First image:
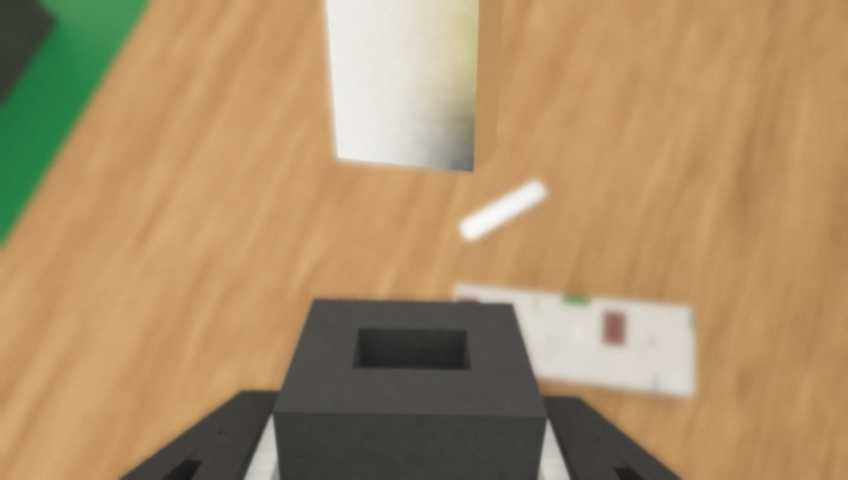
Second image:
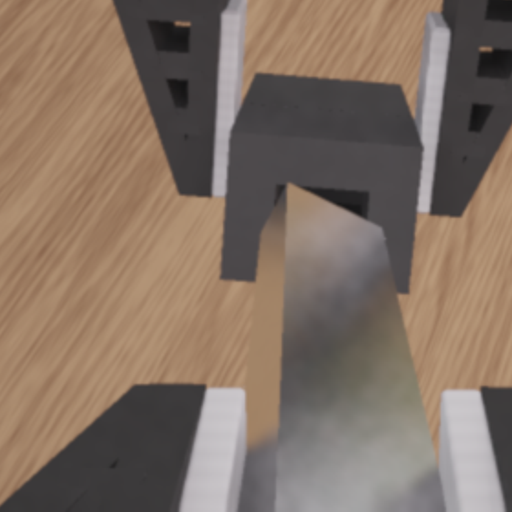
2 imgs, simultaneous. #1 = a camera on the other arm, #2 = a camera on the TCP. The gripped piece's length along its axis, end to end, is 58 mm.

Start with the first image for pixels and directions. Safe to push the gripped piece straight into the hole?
No. Twist the gripped piece 23 degrees counterclockwise, as seen from its rear end. Shift the gripped piece 5.6 mm away from the camera. Then push it straight in.

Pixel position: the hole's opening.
(412, 347)

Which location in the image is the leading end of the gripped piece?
(418, 155)

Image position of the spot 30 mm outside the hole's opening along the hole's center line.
(419, 33)

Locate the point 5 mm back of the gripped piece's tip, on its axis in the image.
(417, 87)

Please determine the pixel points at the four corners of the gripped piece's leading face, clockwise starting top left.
(337, 158), (373, 140), (496, 152), (473, 172)

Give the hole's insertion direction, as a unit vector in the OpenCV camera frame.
[-0.03, 0.91, 0.42]

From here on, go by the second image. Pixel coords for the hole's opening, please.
(320, 214)

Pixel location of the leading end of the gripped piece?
(321, 230)

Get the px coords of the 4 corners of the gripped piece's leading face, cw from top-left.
(287, 182), (381, 228), (354, 277), (261, 232)

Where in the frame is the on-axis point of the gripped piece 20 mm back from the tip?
(327, 317)

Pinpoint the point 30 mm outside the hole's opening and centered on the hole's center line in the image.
(317, 317)

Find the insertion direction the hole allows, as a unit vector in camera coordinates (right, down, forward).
[0.00, -0.18, 0.98]

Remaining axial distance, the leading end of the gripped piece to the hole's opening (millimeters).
21.7 mm

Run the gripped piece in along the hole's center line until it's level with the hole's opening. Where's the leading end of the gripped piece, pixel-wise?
(323, 170)

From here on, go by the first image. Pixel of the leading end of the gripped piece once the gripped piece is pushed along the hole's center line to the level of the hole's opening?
(412, 384)

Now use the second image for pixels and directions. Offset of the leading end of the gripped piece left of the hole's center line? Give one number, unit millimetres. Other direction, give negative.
-0.2
